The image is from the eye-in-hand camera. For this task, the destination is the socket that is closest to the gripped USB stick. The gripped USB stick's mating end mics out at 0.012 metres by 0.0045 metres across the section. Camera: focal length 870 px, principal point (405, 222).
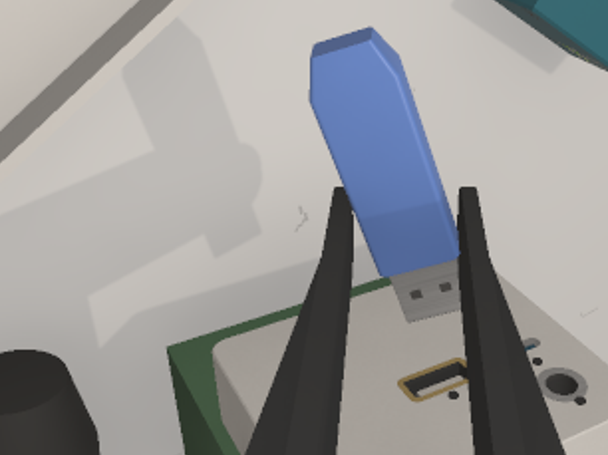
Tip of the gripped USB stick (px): (439, 308)
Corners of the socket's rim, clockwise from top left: (402, 382), (458, 361), (473, 376), (416, 398)
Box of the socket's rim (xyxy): [402, 361, 473, 398]
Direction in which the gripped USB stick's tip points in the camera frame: [0.30, 0.81, 0.50]
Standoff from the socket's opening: 16 mm
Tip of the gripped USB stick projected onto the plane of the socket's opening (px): (437, 378)
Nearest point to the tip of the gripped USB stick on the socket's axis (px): (439, 308)
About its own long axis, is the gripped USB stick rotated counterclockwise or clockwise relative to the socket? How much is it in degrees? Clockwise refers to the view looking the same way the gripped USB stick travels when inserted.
Clockwise, 30°
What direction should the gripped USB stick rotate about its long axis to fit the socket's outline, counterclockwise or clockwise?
Counterclockwise
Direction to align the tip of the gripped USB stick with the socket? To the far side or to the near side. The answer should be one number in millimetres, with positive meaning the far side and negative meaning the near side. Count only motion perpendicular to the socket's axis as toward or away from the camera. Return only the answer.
0
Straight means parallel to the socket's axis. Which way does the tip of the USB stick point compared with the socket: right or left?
Right
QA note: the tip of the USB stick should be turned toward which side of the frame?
Left
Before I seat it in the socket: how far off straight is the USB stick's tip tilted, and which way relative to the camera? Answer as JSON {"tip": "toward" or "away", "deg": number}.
{"tip": "away", "deg": 2}
